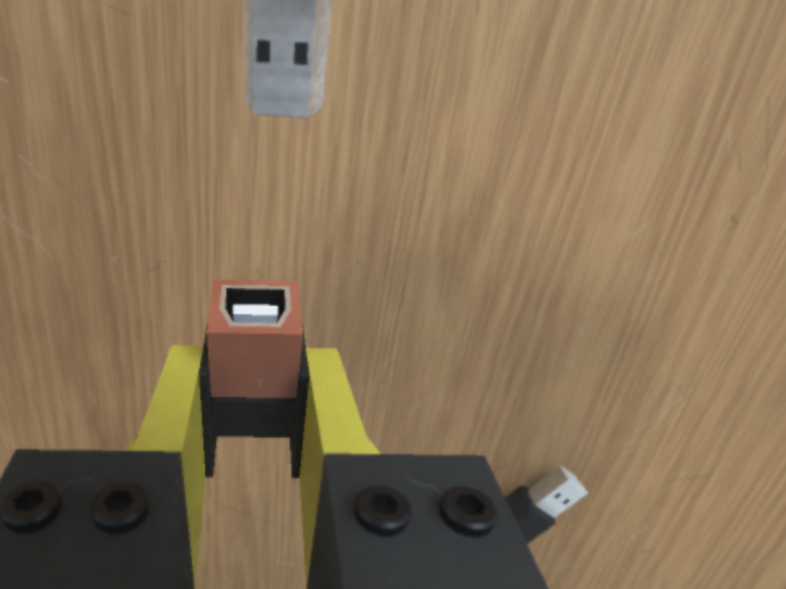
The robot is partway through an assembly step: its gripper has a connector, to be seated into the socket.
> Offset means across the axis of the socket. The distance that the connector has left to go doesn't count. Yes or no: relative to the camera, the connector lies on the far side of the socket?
No
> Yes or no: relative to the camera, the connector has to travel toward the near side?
No
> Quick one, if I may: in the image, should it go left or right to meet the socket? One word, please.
left
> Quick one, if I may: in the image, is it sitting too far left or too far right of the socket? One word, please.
right
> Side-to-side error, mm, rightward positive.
2.7 mm
